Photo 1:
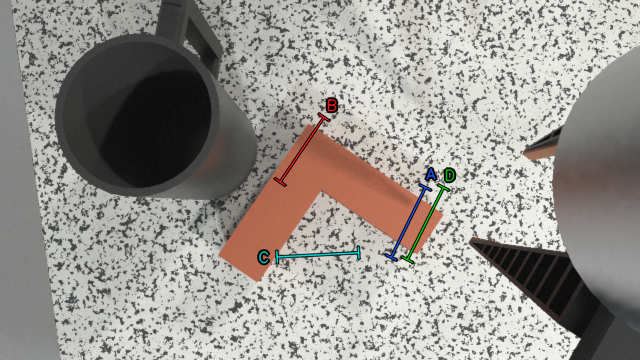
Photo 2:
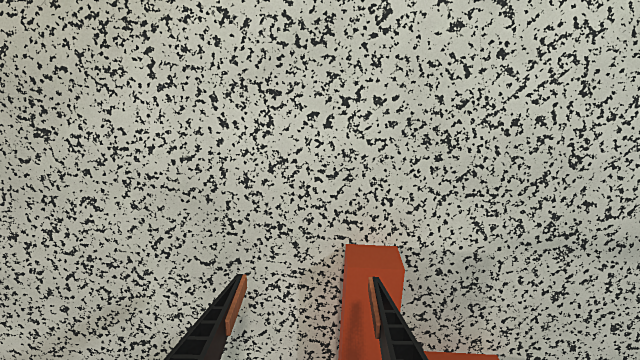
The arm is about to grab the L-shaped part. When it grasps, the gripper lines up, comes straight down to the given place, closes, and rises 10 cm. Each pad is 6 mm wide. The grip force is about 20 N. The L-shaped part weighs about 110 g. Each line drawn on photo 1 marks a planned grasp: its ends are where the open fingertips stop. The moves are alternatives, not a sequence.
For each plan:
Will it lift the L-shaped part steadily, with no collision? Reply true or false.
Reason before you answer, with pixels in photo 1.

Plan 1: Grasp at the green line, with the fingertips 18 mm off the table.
Open fingertips: [407, 259] and [443, 187]
Way in: clear.
The fingers overlap it by 8 mm from their tips.
Width at the pads: 28 mm
Once gripped, the pads press on it head-on.
Weight: about 110 g
Center of mass: [324, 202], 63 mm horizontally from the middle of where it's gripped
The pads can hold that.
Answer: true

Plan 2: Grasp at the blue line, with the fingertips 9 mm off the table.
Open fingertips: [391, 257] and [425, 187]
Way in: clear.
The fingers overlap it by 17 mm from their tips.
Width at the pads: 29 mm
Once gripped, the pads press on it about 5° from head-on.
Weight: about 110 g
Center of mass: [324, 202], 55 mm horizontally from the middle of where it's gripped
The pads can hold that.
Answer: true
